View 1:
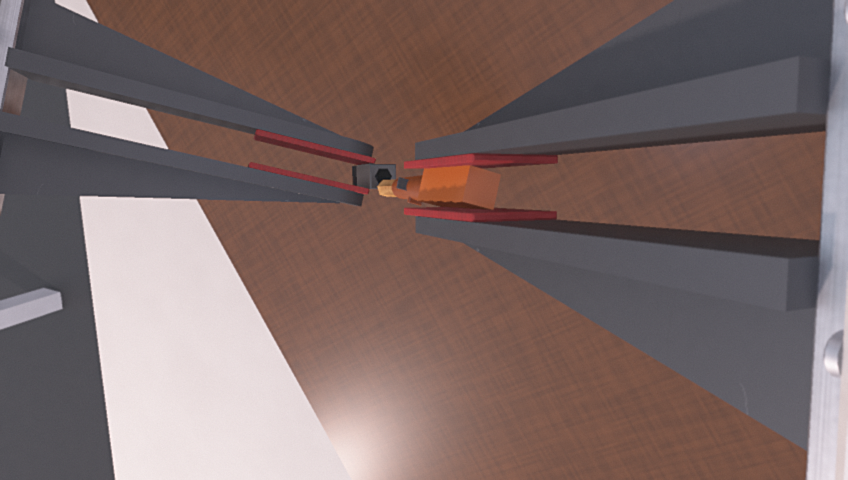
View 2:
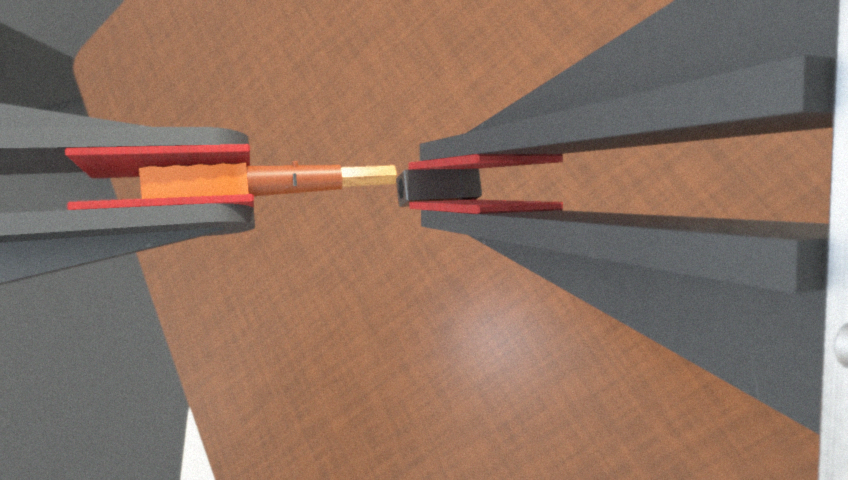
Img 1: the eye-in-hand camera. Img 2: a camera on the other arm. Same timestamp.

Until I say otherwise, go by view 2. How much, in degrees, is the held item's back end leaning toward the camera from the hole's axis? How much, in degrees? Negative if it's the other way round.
-2

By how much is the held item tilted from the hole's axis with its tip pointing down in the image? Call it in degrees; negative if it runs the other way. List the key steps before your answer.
Tip at (394, 174)
50 mm back along its center line: (216, 183)
If it were straight, that would be at (216, 181)
The difference has a component of 1.6 px down in the image
At about 3.69 px/mm, that's 1.6 / 3.69 = 0.4 mm
Its back end leans asin(0.4 / 50) = 0° that way
Final answer: 0

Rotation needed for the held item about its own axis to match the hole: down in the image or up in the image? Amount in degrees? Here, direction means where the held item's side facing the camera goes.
up, 14 degrees
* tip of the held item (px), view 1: (384, 188)
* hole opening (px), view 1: (383, 176)
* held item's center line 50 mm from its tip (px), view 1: (448, 188)
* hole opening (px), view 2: (401, 188)
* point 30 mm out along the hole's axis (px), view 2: (298, 193)
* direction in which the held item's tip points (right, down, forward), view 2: [0.96, -0.08, 0.27]
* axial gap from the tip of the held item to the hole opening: 1.6 mm
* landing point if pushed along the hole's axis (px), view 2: (399, 174)
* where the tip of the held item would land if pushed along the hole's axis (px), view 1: (383, 188)
